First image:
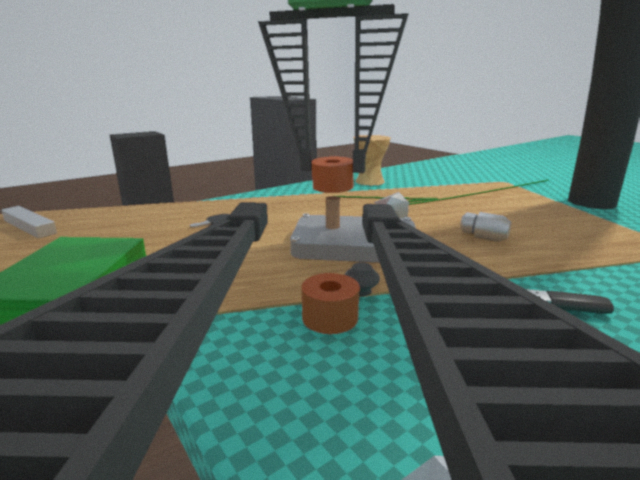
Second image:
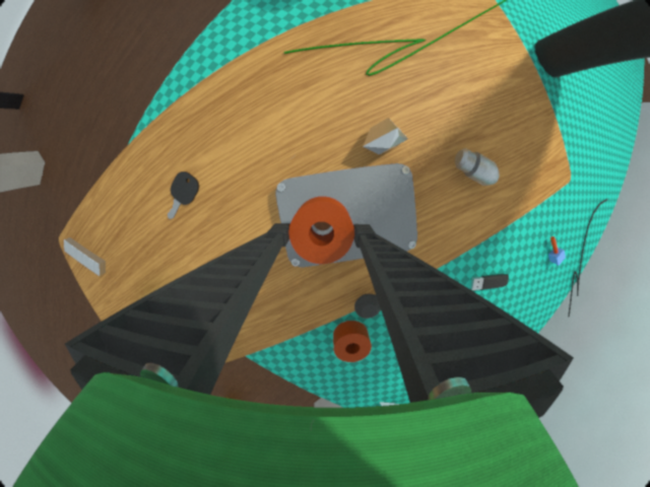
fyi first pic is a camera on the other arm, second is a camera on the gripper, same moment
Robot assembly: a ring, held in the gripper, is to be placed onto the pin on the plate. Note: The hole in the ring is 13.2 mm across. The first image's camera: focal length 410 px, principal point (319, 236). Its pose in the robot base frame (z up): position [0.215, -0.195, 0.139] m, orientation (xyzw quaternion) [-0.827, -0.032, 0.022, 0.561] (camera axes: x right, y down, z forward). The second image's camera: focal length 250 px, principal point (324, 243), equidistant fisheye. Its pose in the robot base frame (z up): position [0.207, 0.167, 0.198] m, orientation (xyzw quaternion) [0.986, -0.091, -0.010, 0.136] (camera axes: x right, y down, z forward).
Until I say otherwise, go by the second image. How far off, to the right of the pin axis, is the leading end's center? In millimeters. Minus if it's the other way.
0.0

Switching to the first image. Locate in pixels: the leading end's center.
(333, 187)

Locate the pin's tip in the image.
(332, 197)

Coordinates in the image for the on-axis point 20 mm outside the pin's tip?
(333, 174)

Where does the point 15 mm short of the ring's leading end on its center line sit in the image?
(332, 169)

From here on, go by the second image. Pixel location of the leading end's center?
(322, 224)

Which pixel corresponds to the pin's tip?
(322, 221)

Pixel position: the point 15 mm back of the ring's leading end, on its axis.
(321, 230)

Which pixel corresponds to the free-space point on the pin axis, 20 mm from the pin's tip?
(322, 227)

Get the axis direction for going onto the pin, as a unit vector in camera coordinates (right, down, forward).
[0.00, -0.27, 0.96]

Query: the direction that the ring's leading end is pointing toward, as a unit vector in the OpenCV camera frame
[0.01, -0.30, 0.95]

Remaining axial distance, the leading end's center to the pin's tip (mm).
9.3 mm

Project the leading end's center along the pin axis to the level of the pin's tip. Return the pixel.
(322, 221)

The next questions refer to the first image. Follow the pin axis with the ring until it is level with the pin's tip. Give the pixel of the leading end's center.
(332, 197)

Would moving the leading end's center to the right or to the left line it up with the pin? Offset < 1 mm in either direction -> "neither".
neither

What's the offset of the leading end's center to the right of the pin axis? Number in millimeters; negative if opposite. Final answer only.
0.0
